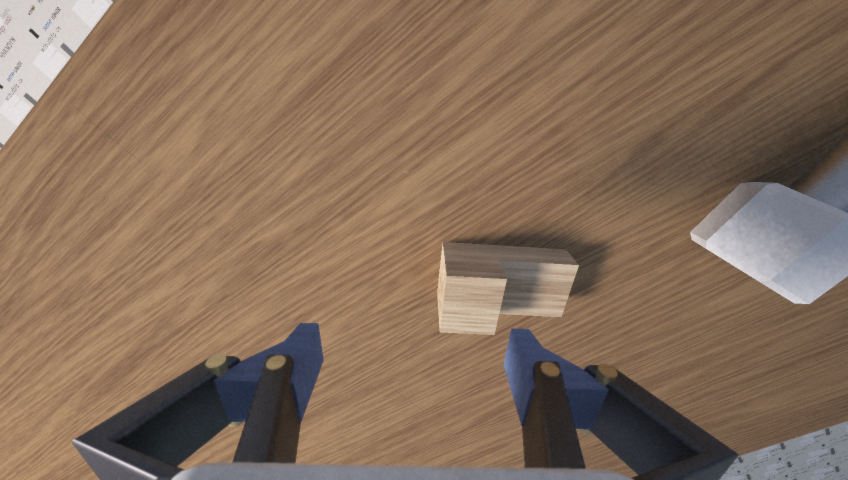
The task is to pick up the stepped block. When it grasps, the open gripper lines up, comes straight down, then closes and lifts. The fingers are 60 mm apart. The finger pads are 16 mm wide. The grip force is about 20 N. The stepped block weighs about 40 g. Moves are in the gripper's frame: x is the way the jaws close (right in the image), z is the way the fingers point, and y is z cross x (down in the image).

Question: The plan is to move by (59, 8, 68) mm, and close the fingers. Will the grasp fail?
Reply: Yes

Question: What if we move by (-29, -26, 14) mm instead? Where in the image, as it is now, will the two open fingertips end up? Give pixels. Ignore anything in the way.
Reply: (235, 248) and (421, 254)

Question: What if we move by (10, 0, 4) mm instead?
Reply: (355, 334) and (534, 339)
